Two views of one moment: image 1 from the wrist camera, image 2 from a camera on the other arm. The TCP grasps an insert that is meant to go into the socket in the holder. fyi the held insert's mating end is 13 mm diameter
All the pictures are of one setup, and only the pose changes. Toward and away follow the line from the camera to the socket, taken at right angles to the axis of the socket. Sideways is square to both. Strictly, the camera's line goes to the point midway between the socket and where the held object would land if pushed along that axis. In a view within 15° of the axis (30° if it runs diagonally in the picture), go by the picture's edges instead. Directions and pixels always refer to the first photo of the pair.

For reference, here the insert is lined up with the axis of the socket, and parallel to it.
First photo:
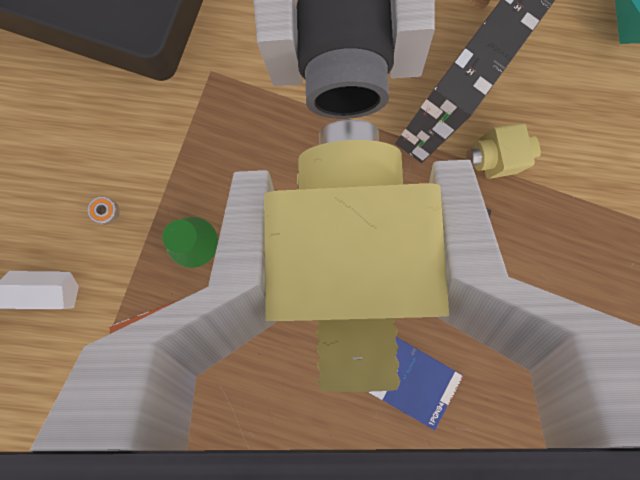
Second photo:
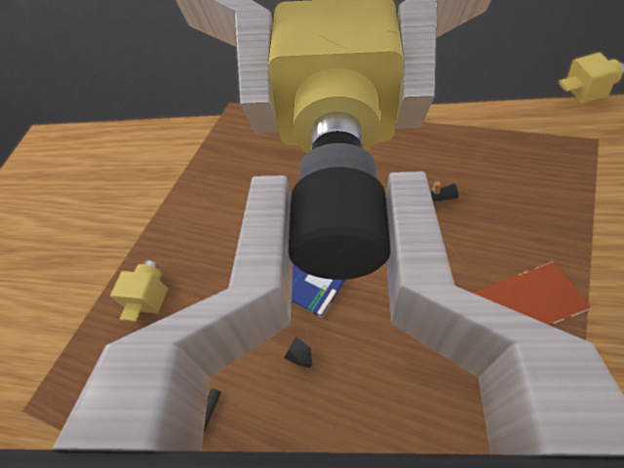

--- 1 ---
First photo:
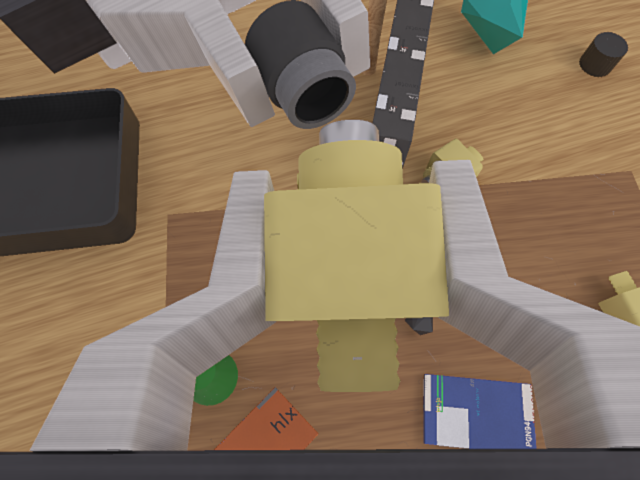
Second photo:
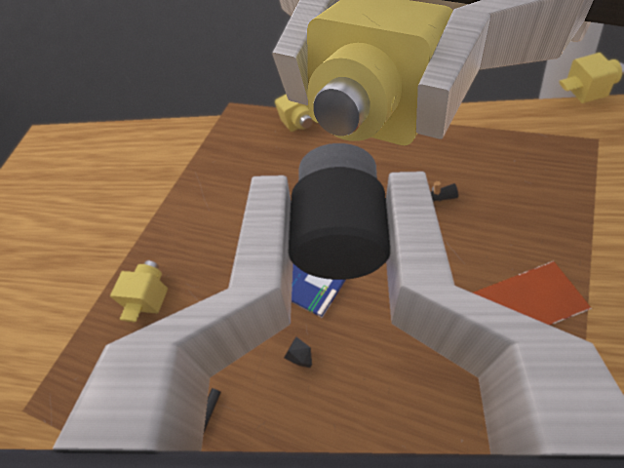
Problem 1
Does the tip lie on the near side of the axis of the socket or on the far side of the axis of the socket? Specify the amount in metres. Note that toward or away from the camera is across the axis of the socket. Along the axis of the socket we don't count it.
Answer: 0.0049 m to the near side

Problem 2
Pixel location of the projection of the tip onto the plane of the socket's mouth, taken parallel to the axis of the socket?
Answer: (320, 87)

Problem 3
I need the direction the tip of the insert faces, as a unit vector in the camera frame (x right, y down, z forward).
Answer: [-0.03, -0.99, 0.14]

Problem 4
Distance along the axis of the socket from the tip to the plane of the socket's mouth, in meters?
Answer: 0.0140 m

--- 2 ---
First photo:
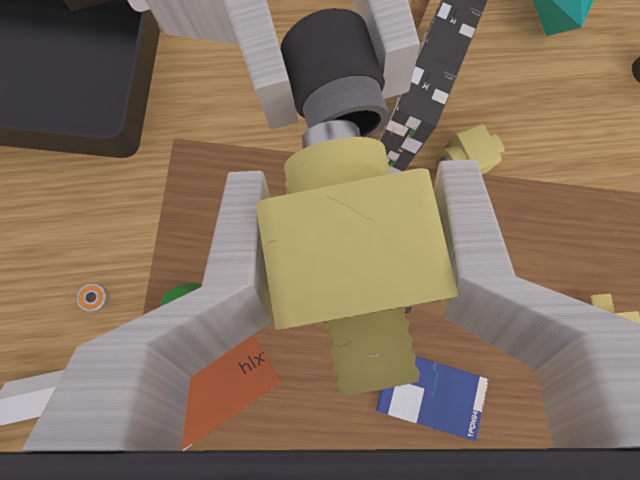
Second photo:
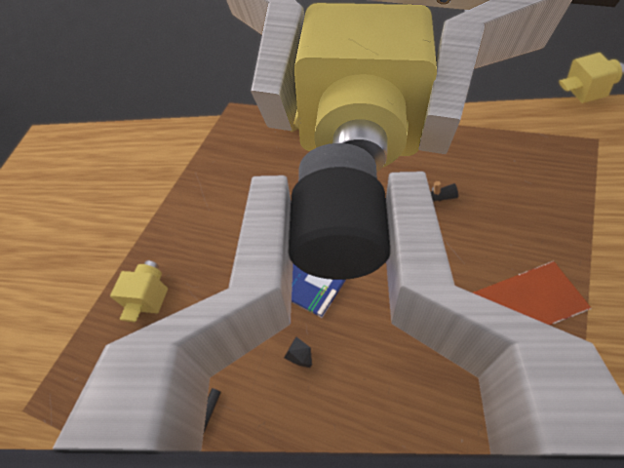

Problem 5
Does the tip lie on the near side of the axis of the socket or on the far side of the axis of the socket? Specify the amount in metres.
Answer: 0.0031 m to the near side

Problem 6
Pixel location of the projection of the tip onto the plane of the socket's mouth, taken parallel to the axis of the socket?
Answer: (327, 129)

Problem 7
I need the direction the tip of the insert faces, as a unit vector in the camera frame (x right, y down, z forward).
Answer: [-0.18, -0.97, 0.19]

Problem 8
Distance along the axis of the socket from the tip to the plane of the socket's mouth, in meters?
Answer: 0.0012 m
